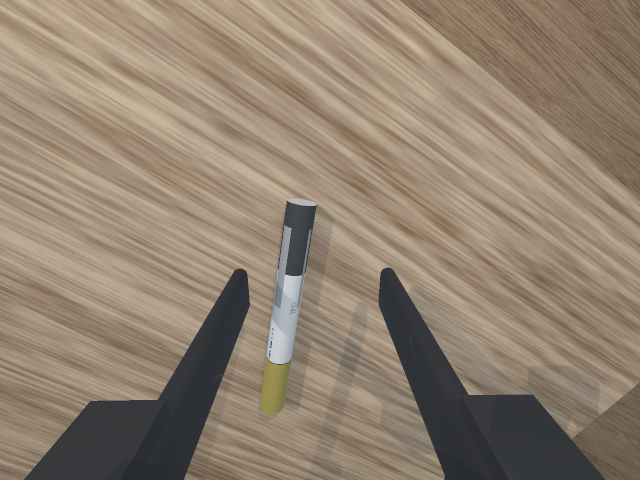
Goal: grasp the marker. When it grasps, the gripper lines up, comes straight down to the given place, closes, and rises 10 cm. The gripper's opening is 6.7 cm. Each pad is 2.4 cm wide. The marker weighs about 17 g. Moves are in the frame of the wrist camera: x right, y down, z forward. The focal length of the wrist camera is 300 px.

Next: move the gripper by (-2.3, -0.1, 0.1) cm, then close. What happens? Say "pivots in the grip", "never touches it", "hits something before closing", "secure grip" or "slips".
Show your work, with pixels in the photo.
Open fingertips: (204, 287) and (334, 286)
Their height above the table: 2.5 cm
Way in: clear.
Between the pads: nothing. They close 0.9 cm short of it.
Answer: never touches it

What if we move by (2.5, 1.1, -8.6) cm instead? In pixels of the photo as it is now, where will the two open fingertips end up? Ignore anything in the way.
(269, 399) and (561, 395)

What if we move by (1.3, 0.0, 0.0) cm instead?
(275, 288) and (404, 287)

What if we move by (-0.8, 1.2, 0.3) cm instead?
(235, 310) and (362, 309)

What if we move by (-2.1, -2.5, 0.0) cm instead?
(208, 240) and (338, 240)

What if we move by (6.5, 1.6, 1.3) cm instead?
(371, 314) and (490, 312)
